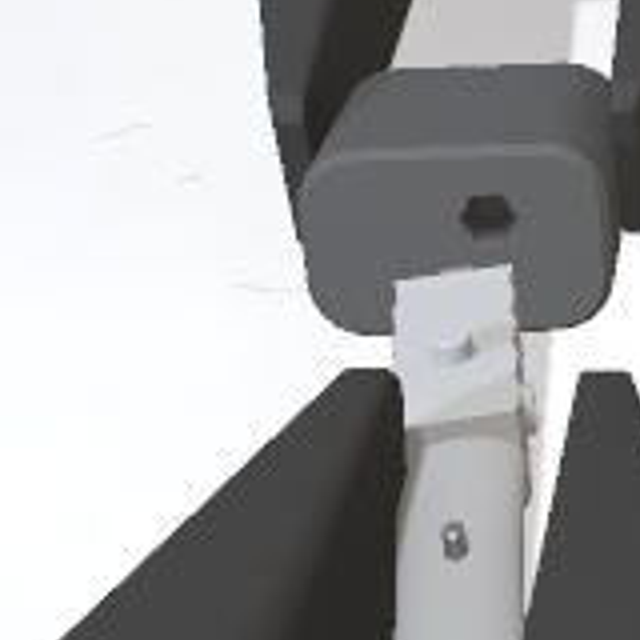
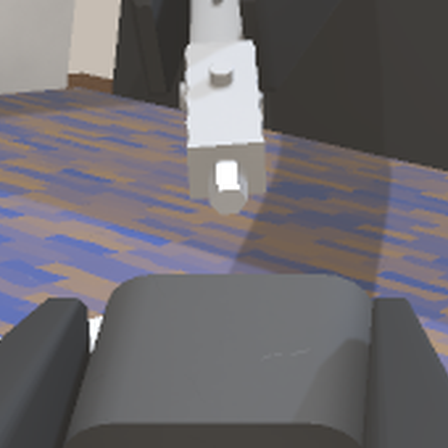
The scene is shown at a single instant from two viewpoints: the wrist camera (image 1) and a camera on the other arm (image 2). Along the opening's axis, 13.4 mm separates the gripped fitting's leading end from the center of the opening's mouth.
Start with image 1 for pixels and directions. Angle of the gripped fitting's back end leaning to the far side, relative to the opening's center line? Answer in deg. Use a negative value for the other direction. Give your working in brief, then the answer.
Tip at (459,288)
30 mm back along its center line: (460,544)
If it were straight, that would be at (363,572)
The difference has a component of 48.6 px to the near side
At about 16.29 px/mm, that's 48.6 / 16.29 = 3.0 mm
Its back end leans asin(3.0 / 30) = 6° that way, so its tip points to the far side
Answer: -6
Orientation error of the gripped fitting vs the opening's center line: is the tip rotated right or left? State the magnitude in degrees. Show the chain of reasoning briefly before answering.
Tip at (459,288)
30 mm back along its center line: (460,544)
If it were straight, that would be at (363,572)
The difference has a component of 82.2 px right
At about 19.05 px/mm, that's 82.2 / 19.05 = 4.3 mm
Its back end leans asin(4.3 / 30) = 8° that way, so its tip points left
Answer: left, 8 deg
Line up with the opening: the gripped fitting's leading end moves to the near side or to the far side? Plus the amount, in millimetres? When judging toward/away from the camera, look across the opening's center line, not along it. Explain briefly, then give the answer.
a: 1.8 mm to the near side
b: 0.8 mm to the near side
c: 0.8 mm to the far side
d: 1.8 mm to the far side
Image 1: tip at (459,288), opening at (488,220)
Image 2: tip at (228,202), opening at (212,318)
Let g be the gap along the axis, d the offset away from image 1's camera, and s the offset to the right in image 1
s ≈ -0.4 mm
In image 1 it looks 4.8 mm out along the axis: 0.48 g + 0.88 d = 4.8
In image 2 it looks 10.8 mm out along the axis: 0.72 g - 0.57 d - 0.39 s = 10.8
Solving: g = 13.3 mm, d = -1.8 mm
Answer: d
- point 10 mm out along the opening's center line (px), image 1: (466,286)
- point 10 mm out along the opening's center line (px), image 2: (227,240)
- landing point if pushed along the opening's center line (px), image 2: (207,303)
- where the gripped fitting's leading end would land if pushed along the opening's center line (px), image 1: (489,198)
